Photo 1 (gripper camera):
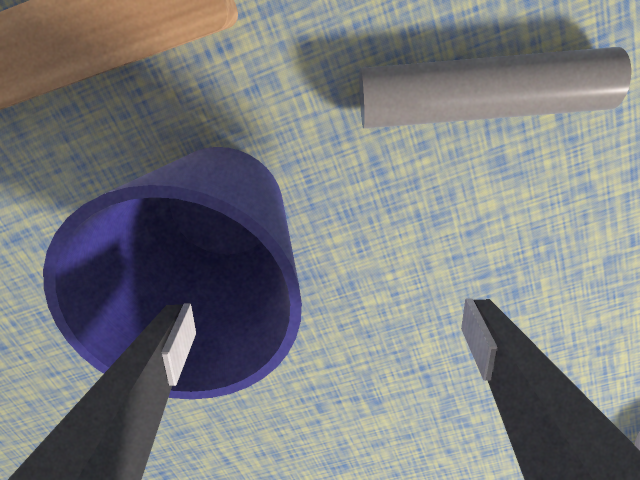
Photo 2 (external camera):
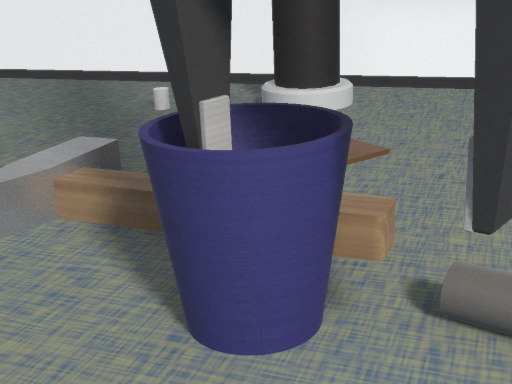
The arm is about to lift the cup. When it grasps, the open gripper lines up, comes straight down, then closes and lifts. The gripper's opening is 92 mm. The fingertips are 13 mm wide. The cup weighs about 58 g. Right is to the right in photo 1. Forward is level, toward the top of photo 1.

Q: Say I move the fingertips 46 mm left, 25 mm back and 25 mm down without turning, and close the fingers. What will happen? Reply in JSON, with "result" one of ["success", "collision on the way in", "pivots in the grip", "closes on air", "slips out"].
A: {"result": "slips out"}
